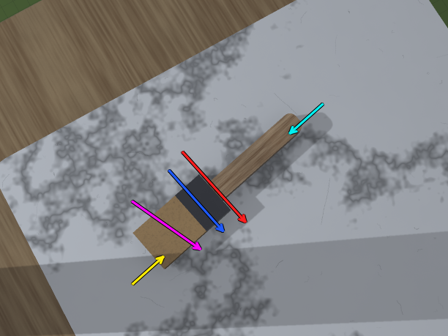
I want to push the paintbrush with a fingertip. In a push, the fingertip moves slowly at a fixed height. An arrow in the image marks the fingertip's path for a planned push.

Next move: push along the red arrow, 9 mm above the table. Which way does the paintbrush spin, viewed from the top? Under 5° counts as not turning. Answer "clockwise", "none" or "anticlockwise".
clockwise
